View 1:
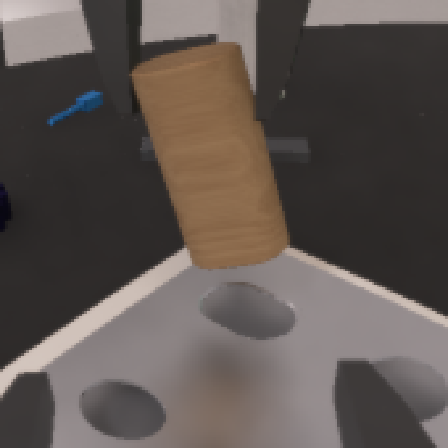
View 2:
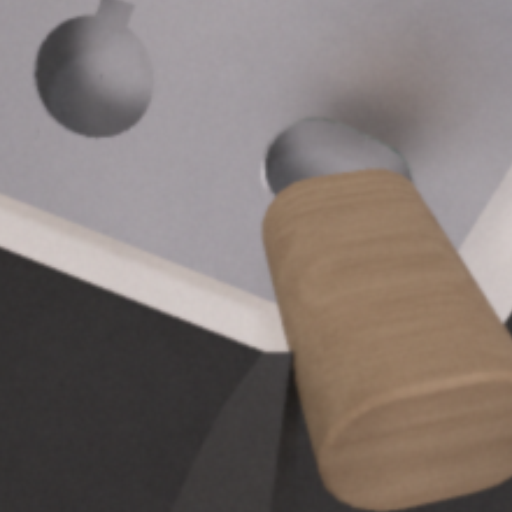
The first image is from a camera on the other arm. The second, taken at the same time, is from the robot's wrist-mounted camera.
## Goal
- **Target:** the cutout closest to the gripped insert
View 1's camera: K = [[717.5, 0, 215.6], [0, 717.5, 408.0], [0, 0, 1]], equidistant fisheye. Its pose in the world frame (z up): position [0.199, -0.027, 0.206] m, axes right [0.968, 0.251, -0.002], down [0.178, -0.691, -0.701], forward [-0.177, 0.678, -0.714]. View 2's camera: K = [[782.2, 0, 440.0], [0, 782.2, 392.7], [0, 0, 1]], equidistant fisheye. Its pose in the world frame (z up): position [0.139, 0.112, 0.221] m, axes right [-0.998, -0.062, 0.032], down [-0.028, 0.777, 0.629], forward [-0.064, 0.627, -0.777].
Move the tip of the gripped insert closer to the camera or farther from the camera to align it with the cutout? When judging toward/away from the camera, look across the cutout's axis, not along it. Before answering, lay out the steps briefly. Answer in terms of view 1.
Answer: View 1: tip at (240, 250), cutout at (248, 309)
View 2: tip at (343, 222), cutout at (338, 180)
Let g be the gap along the axis, d the offset away from view 1's camera, and s the offset to the right in view 1
s ≈ -3.8 mm
In view 1 it looks 21.8 mm out along the axis: 0.79 g + 0.61 d + 0.01 s = 21.8
In view 2 it looks 9.0 mm out along the axis: 0.41 g + 0.84 d + 0.35 s = 9.0
Solving: g = 29.1 mm, d = -1.9 mm
Final answer: farther
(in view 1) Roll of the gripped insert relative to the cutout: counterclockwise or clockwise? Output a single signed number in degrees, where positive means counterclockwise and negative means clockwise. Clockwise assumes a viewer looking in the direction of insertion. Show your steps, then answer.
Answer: Across its tip, its midline runs from (195, 256) to (286, 244)
Matched to the cutout, that would run from (205, 244) to (277, 257)
So it's rolled about 29° counterclockwise
Final answer: 29
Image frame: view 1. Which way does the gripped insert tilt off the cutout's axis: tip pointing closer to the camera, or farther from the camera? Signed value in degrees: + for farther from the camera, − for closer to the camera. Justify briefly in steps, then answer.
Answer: If it were straight, the gripped insert would be seen about 57° from end-on
It's seen about 62° from end-on
Its rear end leans 62 - 57 = 5° farther from the camera, so its tip points closer to the camera
Final answer: -5
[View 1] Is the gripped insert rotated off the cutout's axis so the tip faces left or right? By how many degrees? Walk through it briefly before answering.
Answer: Tip at (240, 250)
50 mm back along its center line: (204, 127)
If it were straight, that would be at (242, 126)
The difference has a component of 38.2 px left
At about 2.98 px/mm, that's 38.2 / 2.98 = 12.8 mm
Its rear end leans asin(12.8 / 50) = 15° that way, so its tip points right
Final answer: 15 deg right
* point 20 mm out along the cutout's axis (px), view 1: (249, 267)
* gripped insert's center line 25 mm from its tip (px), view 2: (367, 277)
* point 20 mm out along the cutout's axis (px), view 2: (331, 214)
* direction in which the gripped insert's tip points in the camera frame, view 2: [-0.29, -0.63, 0.72]
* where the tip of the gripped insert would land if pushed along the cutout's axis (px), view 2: (351, 173)
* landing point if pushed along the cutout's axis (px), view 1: (238, 311)
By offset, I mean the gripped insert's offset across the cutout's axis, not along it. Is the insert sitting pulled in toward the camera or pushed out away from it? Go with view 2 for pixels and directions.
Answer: Pulled in toward the camera, 2.8 mm.
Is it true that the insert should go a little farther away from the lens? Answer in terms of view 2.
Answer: Yes
